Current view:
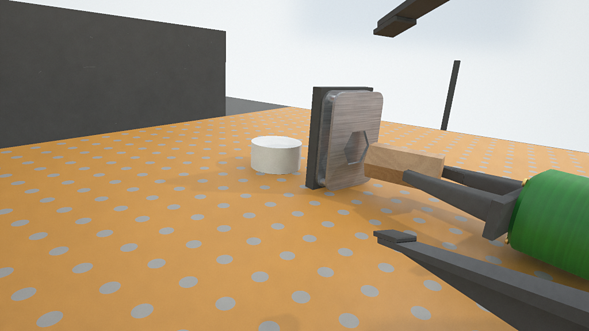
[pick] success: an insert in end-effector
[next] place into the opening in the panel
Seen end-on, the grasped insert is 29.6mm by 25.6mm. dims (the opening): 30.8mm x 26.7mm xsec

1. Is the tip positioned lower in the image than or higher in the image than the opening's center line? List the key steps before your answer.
Tip at (369, 159), opening at (356, 147)
Gap along the axis ≈ 10.9 mm
Pushed straight in, it lands at (359, 155)
Its miss has a component of 6.8 px toward the bottom of the picture
Scale that way ≈ 1.23 px/mm
Offset = 6.8 / 1.23 = 5.5 mm
Answer: Lower
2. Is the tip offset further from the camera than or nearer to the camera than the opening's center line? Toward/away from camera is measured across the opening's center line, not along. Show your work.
Tip at (369, 159), opening at (356, 147)
Gap along the axis ≈ 10.9 mm
Pushed straight in, it lands at (359, 155)
Its miss has a component of 5.1 px further from the camera
Scale that way ≈ 0.77 px/mm
Offset = 5.1 / 0.77 = 6.6 mm
Answer: Further
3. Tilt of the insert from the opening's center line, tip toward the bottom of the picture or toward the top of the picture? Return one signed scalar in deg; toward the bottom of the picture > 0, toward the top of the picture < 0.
+6
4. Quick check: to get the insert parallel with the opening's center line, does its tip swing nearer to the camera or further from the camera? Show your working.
If it were straight, the insert would be seen about 54° from end-on
It's seen about 74° from end-on
Its tail end leans 74 - 54 = 20° further from the camera, so its tip points nearer to the camera
Answer: Further
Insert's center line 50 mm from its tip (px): (435, 173)
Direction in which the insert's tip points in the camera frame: [-0.86, -0.21, 0.47]
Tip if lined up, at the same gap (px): (367, 150)
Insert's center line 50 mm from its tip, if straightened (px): (426, 178)
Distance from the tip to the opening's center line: 8.6 mm
